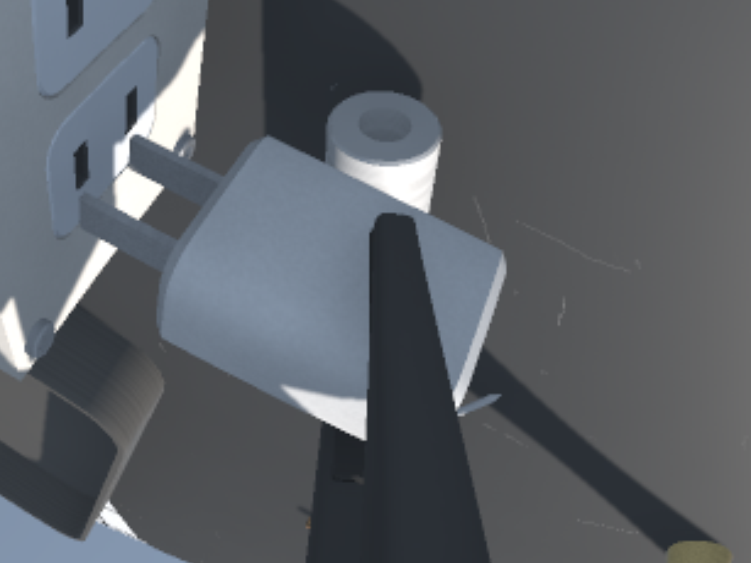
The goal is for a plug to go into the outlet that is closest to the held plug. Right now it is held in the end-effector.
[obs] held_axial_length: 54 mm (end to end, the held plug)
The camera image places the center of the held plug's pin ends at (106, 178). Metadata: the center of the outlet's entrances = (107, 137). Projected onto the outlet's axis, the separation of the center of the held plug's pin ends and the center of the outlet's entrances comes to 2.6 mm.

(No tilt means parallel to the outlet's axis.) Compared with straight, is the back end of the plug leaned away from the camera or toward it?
Away from the camera
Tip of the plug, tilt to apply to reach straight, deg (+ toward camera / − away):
-2°
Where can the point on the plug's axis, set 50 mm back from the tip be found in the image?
(434, 344)
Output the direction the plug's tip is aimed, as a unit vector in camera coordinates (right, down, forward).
[-0.90, -0.44, 0.04]
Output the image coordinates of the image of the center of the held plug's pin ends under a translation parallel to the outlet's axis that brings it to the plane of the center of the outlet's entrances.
(90, 171)
